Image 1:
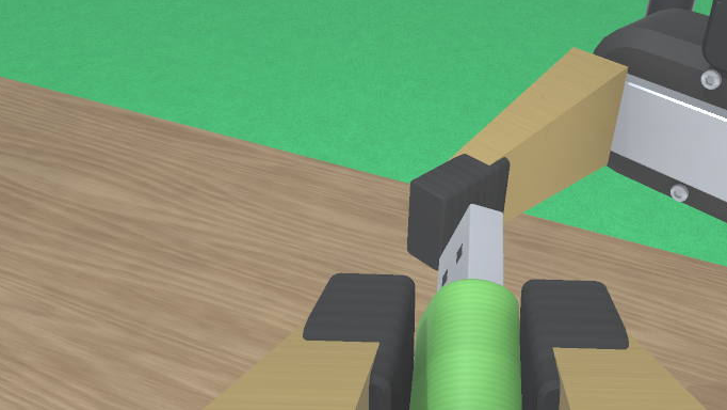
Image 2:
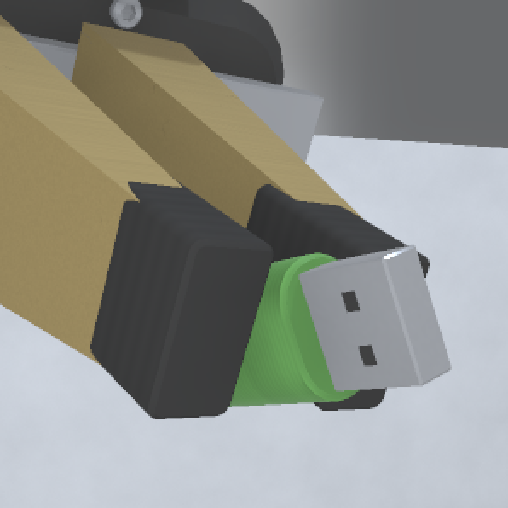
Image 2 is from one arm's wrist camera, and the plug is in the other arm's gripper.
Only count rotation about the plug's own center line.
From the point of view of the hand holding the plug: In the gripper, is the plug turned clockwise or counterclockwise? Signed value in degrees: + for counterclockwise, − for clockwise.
-20

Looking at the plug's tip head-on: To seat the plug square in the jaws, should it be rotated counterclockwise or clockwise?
clockwise

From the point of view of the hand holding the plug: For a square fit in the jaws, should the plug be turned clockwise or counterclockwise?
counterclockwise

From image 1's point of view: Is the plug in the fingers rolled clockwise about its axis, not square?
yes
